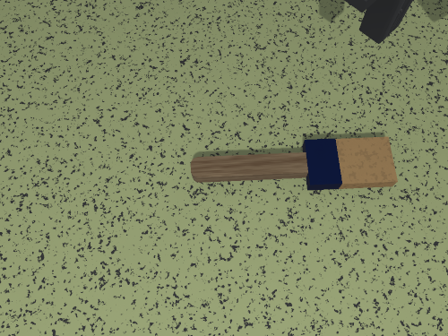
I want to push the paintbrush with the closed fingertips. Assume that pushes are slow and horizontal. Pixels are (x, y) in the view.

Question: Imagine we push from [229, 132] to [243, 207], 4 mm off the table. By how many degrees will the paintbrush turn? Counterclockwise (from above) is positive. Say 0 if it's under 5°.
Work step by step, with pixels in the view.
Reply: In the view, it goes mostly down.
The center of mass is at [307, 165].
The push's line passes left of the center of mass.
Pushing down, left of the center of mass, turns it counterclockwise.
Answer: 30
